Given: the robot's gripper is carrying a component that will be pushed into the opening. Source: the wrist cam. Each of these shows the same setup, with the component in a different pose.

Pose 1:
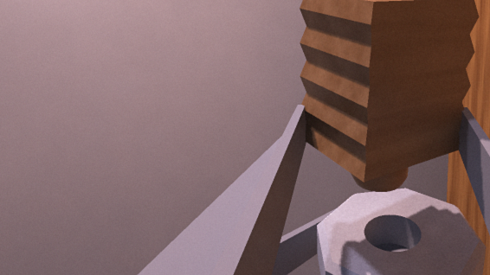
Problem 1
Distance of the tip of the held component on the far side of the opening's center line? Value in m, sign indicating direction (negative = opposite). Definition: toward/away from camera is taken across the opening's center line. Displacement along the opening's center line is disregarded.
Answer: -0.002

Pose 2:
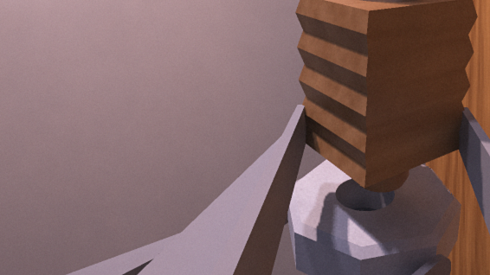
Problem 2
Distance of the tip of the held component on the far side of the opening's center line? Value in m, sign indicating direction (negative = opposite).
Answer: -0.001

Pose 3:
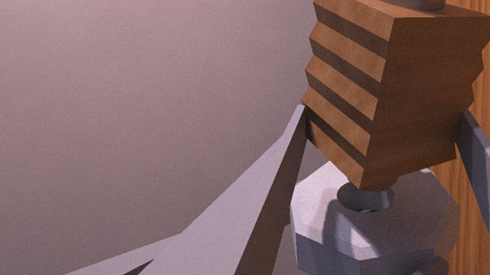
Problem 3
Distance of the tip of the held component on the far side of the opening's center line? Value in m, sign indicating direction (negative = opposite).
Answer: -0.002

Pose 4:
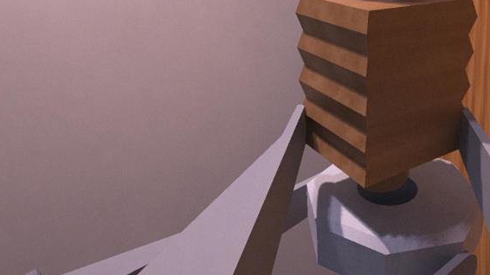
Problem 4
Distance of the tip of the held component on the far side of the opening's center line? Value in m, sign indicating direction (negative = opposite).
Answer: +0.001

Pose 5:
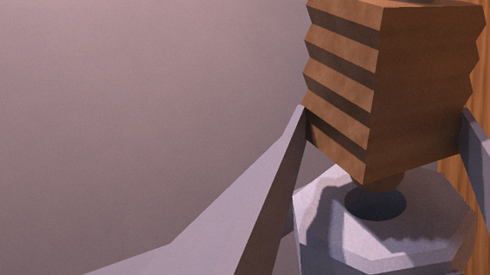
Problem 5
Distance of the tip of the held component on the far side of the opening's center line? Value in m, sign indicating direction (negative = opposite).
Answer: +0.007

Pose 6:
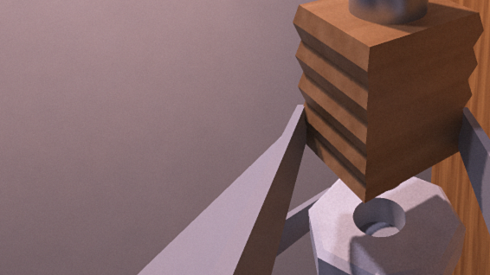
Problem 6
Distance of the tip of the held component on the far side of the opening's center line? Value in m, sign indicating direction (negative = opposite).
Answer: -0.004

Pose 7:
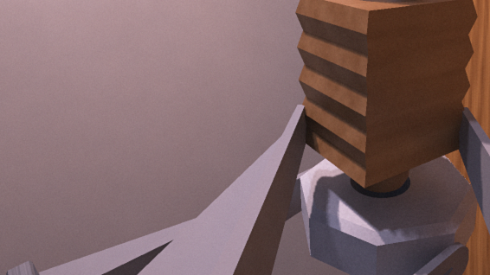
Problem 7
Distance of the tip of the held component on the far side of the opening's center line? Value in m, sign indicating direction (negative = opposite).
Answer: 0.000

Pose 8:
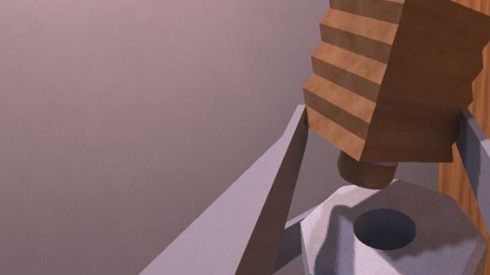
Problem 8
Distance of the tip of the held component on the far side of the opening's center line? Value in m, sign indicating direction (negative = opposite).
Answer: +0.007
